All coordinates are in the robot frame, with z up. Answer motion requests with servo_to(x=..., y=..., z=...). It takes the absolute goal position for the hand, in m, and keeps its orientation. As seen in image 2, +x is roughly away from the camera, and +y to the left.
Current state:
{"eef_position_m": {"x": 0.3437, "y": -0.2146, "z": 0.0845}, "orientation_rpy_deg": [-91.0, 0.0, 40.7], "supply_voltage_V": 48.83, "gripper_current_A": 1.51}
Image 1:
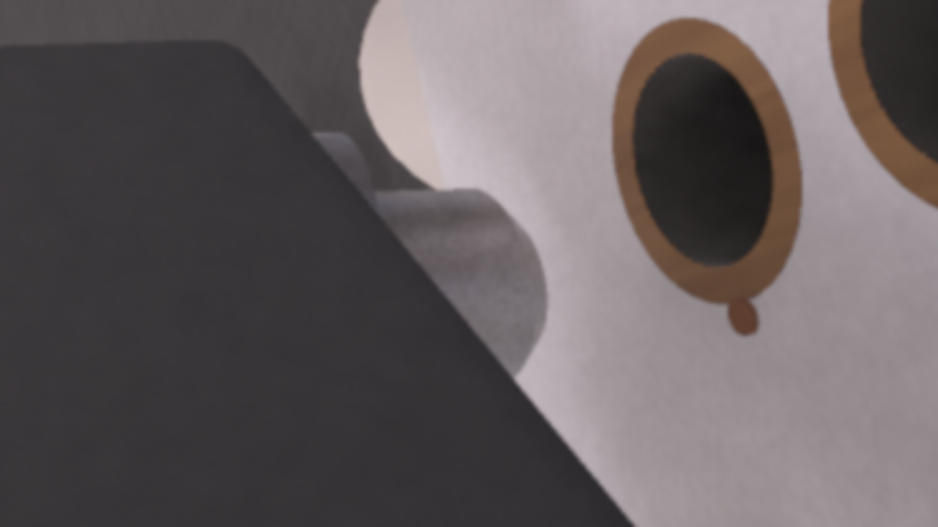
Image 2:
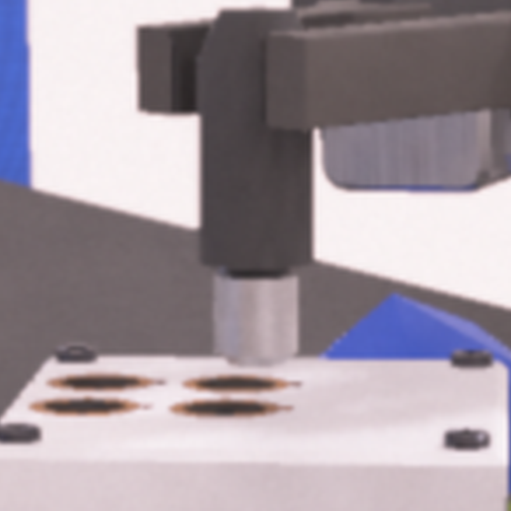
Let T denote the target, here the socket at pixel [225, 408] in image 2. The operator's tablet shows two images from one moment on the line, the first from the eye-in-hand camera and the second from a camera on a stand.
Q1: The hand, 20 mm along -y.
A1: servo_to(x=0.3437, y=-0.2346, z=0.0845)
